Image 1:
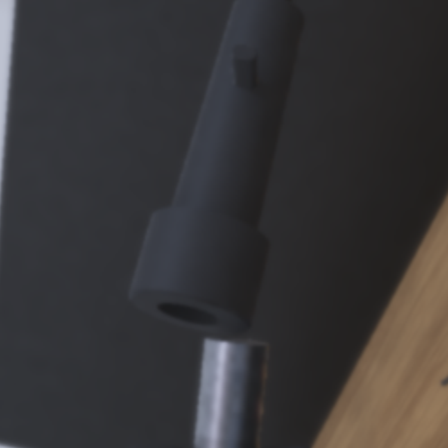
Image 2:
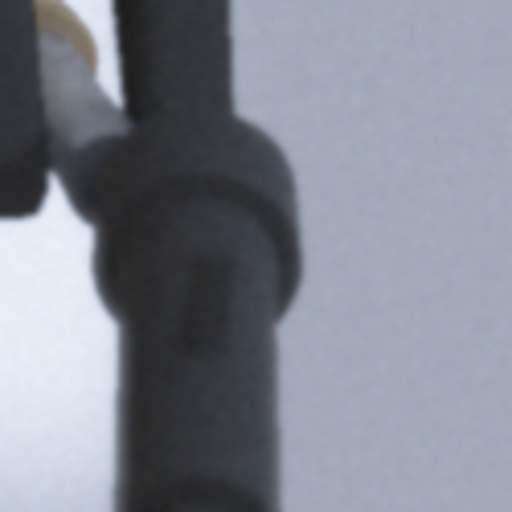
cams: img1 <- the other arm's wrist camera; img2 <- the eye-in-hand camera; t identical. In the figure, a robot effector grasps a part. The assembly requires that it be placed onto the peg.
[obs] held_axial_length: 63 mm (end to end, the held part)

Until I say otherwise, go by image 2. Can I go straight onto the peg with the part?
No. Tilt the part's tail end 8.2° to the right and 17.2° toward the top of the picture, pivoting on its leading end. Move the part 5 mm to the left and 1 mm toward the top of the picture. Then push it straight on.
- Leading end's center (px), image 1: (189, 314)
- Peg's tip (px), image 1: (237, 341)
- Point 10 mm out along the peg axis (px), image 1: (248, 233)
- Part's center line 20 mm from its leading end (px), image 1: (239, 125)
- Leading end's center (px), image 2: (196, 195)
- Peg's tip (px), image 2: (113, 183)
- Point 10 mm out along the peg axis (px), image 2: (134, 217)
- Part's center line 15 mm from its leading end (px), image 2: (197, 331)
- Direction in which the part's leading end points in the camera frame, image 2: [-0.03, -0.44, 0.90]
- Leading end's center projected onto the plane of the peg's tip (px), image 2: (191, 189)
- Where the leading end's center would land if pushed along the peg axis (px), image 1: (187, 335)
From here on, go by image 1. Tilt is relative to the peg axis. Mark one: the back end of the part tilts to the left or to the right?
right
